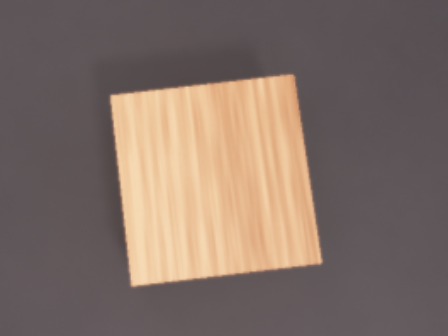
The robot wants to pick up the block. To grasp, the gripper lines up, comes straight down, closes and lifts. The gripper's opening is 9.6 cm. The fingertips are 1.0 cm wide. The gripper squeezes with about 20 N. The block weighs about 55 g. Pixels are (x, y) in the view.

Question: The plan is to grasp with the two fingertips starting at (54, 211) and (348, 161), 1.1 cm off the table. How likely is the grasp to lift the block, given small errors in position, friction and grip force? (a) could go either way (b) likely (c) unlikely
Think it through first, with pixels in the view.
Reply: Way in: clear.
The fingers overlap it by 1.9 cm from their tips.
Width at the pads: 5.4 cm
Once gripped, the pads press on it head-on.
Weight: about 55 g
Center of mass: (210, 184), 0.0 cm horizontally from the middle of where it's gripped
The pads can hold that.
Answer: b
